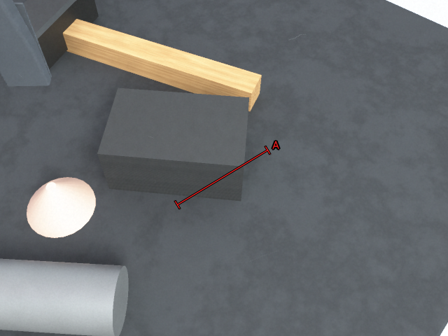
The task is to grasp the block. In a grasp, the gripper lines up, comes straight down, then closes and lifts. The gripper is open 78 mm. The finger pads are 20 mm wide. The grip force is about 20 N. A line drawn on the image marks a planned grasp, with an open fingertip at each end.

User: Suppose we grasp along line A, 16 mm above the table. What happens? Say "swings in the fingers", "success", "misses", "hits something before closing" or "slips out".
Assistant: slips out
